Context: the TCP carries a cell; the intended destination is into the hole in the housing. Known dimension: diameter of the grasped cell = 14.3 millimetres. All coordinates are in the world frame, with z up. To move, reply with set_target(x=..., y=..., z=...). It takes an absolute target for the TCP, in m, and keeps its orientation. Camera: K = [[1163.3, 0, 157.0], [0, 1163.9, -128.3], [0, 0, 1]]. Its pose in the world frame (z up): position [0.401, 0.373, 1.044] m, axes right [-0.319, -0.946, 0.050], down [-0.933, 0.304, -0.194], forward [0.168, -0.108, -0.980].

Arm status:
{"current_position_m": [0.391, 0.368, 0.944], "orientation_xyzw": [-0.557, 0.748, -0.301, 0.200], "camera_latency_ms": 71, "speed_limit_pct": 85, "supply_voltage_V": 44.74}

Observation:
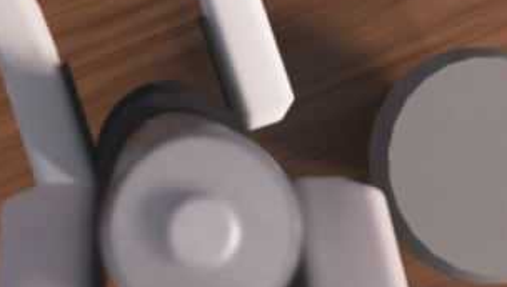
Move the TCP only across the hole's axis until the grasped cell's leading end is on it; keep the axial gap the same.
set_target(x=0.391, y=0.368, z=0.944)
